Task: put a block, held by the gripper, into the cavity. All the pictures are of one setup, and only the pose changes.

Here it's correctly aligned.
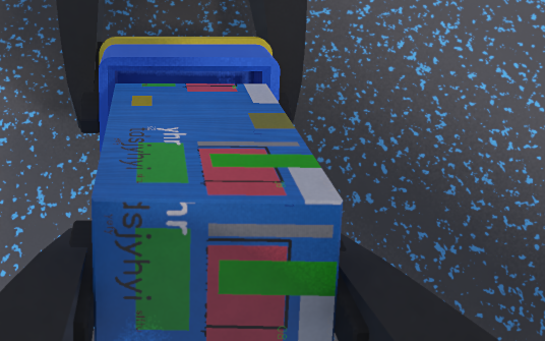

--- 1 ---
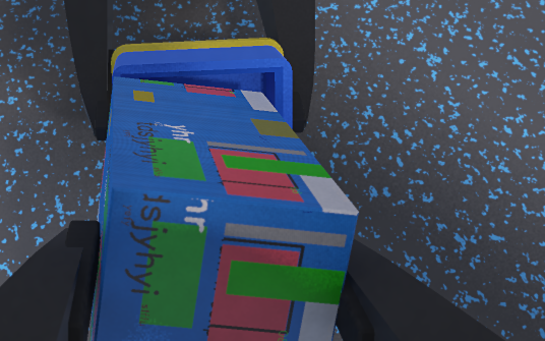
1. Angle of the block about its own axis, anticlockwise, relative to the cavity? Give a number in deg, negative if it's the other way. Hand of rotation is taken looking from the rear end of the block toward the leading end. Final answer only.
-10
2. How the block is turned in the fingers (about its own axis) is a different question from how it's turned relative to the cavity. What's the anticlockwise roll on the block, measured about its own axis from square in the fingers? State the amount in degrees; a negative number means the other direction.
-7
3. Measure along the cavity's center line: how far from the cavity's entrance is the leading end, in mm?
9.4 mm

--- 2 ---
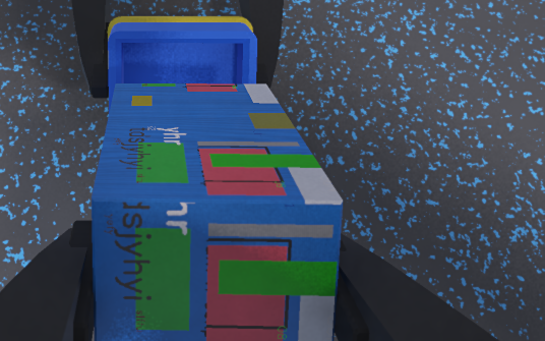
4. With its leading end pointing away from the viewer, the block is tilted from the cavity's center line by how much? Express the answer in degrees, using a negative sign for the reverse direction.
0
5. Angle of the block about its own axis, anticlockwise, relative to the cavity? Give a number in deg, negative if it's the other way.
0
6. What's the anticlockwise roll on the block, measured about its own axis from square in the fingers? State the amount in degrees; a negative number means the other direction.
0
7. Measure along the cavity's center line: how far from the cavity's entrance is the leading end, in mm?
47.3 mm

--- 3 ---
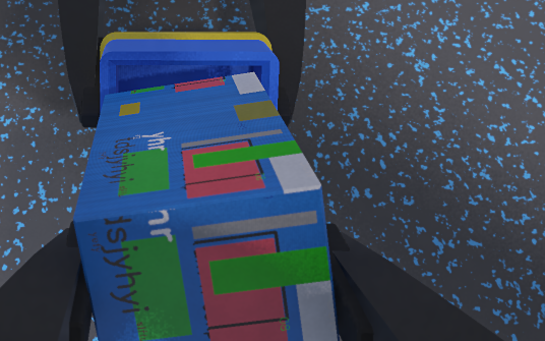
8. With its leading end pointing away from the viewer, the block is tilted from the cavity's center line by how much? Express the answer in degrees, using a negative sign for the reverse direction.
0
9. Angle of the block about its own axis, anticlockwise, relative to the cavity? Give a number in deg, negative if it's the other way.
9
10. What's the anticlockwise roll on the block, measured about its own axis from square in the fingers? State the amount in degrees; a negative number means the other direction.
9
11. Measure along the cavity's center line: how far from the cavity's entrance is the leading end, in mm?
10.4 mm

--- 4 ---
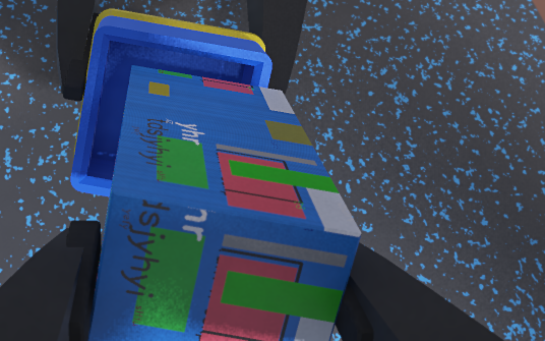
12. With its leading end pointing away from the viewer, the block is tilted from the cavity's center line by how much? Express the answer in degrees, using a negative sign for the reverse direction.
-3
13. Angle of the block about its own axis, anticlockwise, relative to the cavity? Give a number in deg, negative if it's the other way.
0
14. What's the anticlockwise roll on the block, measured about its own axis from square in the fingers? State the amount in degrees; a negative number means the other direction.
-10
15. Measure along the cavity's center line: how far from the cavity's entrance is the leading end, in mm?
9.4 mm

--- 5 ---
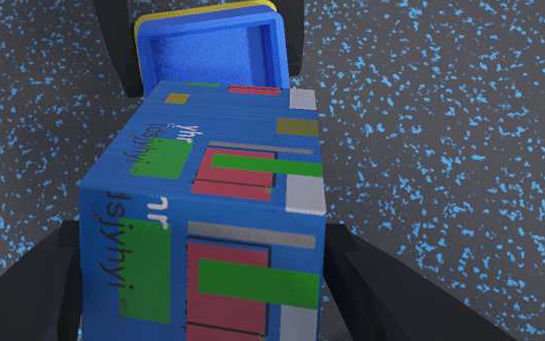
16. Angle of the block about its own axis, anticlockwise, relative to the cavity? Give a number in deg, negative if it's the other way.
-8
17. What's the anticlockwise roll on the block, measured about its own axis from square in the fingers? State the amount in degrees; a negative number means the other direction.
0
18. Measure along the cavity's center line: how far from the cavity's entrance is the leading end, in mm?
52.9 mm

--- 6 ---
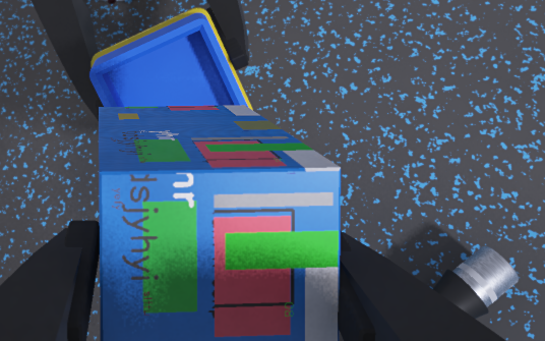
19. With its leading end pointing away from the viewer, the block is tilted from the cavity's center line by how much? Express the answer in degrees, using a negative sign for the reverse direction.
7
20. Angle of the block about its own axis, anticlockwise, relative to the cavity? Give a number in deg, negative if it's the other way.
-25
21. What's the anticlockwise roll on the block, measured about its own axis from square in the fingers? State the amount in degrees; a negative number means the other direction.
0
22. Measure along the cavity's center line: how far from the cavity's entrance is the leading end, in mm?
73.2 mm

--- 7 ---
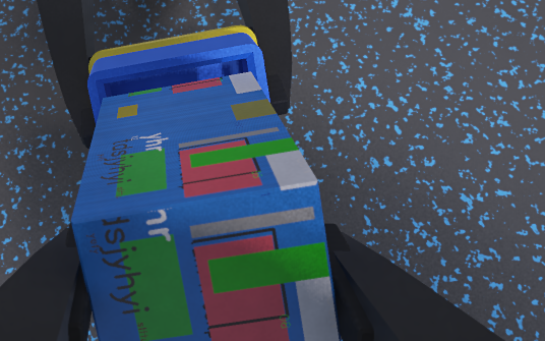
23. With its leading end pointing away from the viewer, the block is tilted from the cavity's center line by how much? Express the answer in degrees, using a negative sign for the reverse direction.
0
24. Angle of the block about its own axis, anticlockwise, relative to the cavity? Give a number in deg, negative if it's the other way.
0
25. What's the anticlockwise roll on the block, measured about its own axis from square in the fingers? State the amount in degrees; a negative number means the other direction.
11
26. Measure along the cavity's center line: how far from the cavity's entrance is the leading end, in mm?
11.2 mm
